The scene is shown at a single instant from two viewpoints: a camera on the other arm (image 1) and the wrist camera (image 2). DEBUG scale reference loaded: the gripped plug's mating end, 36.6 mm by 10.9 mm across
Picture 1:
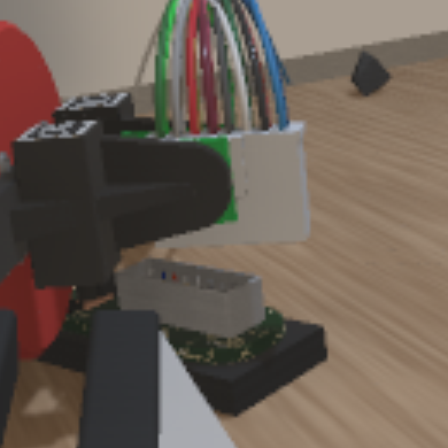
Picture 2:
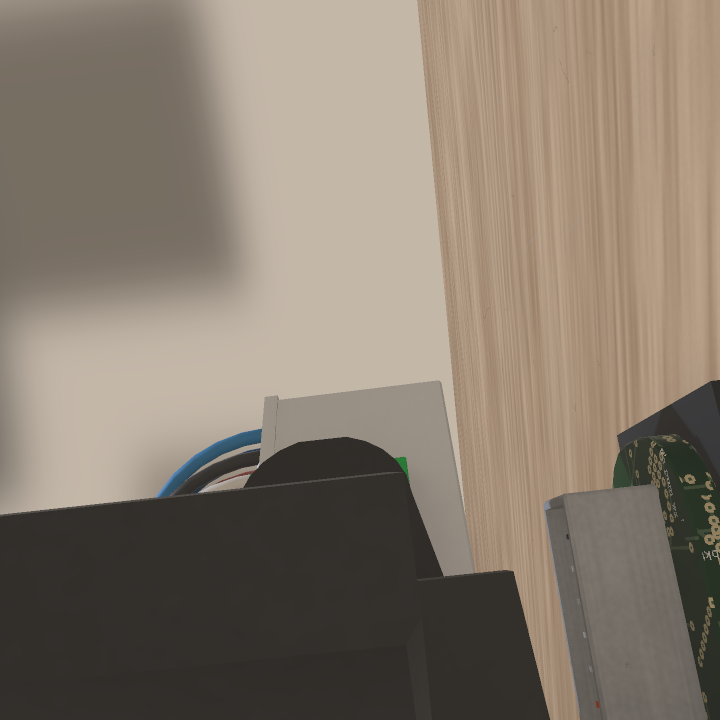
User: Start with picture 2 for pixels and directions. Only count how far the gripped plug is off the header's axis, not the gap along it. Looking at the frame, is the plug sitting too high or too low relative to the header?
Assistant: Too high
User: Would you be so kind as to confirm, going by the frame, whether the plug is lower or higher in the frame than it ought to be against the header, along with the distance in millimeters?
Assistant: Higher, 20.2 mm
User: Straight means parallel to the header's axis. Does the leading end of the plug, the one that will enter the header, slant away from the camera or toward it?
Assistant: toward
